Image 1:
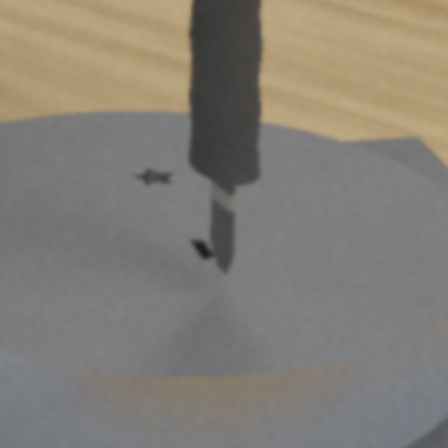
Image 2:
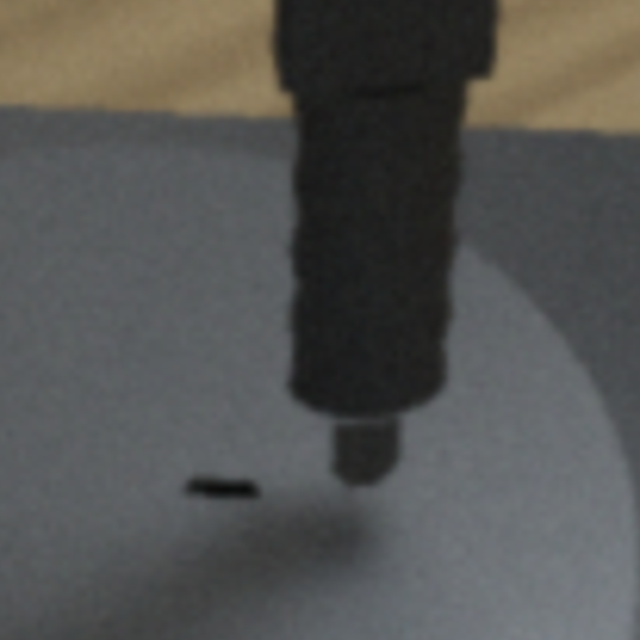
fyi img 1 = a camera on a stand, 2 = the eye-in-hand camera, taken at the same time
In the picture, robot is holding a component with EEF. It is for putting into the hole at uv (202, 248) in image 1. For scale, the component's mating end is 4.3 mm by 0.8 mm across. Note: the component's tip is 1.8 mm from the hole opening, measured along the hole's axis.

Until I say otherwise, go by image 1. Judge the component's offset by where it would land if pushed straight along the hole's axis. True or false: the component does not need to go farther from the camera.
False

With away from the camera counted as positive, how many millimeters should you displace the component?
8.7 mm

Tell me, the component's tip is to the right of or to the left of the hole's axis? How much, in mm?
right, 2.1 mm

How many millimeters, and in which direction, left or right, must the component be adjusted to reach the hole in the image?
2.1 mm, left

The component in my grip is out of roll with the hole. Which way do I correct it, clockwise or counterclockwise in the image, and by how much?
Clockwise, by 9°.

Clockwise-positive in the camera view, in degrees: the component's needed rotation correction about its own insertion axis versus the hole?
9°

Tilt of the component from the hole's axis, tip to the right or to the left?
right
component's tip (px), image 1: (223, 270)
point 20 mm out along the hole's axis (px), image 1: (213, 59)
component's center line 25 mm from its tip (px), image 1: (225, 20)
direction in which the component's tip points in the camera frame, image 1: [-0.03, 0.92, 0.40]
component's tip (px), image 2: (363, 484)
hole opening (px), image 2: (221, 488)
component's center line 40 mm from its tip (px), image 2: (383, 44)
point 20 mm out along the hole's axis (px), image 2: (228, 276)
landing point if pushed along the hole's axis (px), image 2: (361, 502)
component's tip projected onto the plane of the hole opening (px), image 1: (221, 287)
